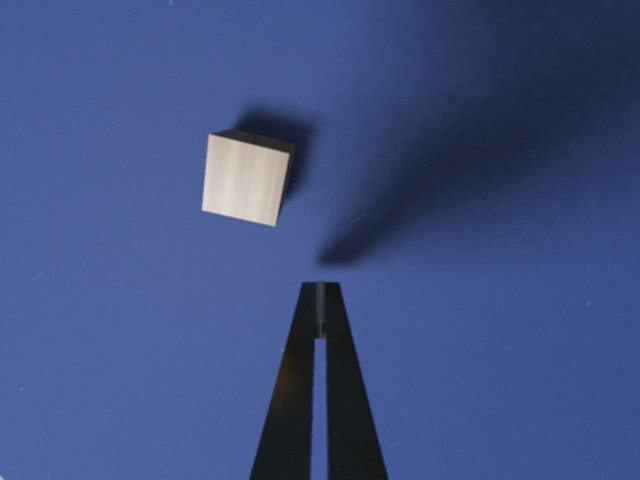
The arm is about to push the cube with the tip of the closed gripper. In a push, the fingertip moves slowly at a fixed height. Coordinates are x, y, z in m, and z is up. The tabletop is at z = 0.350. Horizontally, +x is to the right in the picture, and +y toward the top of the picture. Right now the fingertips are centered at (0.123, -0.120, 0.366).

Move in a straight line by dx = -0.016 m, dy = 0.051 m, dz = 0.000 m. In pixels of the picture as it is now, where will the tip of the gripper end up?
(276, 167)

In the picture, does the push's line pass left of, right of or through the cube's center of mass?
Right of it

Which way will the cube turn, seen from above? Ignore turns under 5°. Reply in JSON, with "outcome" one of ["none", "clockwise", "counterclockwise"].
{"outcome": "counterclockwise"}
